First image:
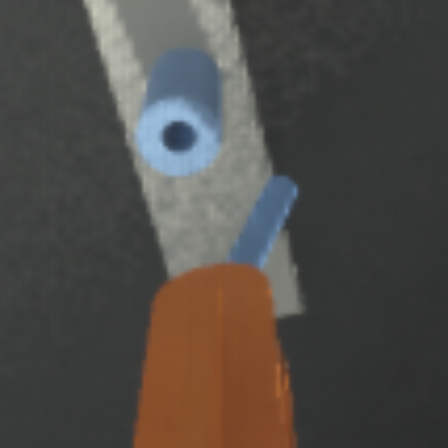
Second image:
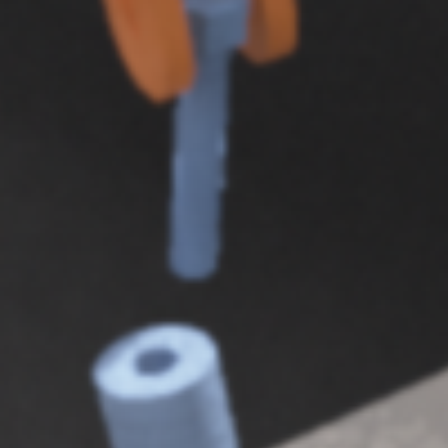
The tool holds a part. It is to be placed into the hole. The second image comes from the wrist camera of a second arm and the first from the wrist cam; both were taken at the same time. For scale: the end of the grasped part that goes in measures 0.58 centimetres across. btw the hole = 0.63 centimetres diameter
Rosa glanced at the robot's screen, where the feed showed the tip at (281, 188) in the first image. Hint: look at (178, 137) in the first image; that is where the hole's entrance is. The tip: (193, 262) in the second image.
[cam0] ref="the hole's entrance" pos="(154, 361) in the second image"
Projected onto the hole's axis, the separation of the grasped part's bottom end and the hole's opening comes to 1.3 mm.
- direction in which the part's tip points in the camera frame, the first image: [0.30, -0.61, 0.73]
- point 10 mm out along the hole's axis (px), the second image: (138, 294)
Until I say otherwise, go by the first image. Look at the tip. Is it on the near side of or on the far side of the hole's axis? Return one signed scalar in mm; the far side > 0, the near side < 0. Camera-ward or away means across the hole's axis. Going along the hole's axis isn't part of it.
+9.6
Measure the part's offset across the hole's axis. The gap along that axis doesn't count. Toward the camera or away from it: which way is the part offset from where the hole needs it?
Away
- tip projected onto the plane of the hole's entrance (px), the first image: (280, 185)
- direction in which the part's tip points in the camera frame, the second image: [-0.04, 0.64, 0.77]
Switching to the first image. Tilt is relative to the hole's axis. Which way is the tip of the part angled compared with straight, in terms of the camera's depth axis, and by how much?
Toward the camera, 9°
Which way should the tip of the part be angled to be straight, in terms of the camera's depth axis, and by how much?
Away from the camera, 9°
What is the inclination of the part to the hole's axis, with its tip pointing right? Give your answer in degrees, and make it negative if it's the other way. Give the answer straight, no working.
+18
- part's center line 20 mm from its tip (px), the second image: (199, 151)
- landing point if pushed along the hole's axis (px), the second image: (194, 271)
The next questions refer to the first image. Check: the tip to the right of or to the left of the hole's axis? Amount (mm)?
18.3 mm right
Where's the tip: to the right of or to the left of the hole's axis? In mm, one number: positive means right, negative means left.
+18.3
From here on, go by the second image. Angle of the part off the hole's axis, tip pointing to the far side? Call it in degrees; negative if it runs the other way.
+17
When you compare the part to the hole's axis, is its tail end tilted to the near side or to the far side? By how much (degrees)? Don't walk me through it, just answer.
17° to the near side
